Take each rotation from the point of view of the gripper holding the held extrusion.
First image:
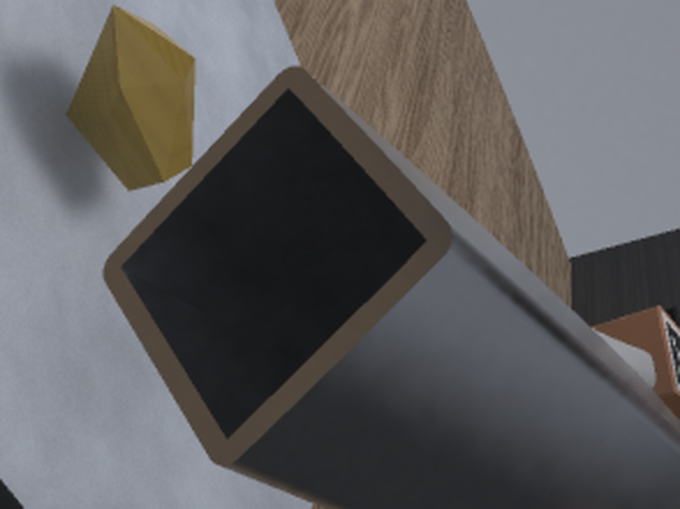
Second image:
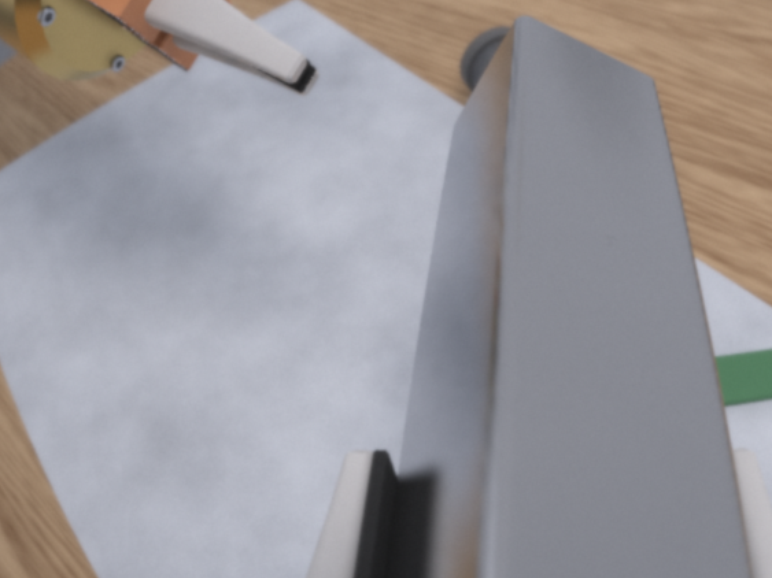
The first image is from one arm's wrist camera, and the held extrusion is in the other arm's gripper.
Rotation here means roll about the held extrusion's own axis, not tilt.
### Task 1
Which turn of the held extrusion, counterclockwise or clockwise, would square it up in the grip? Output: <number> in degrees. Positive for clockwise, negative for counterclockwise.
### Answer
-29

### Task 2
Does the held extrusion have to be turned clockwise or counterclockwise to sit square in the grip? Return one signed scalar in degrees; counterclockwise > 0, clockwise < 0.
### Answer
29
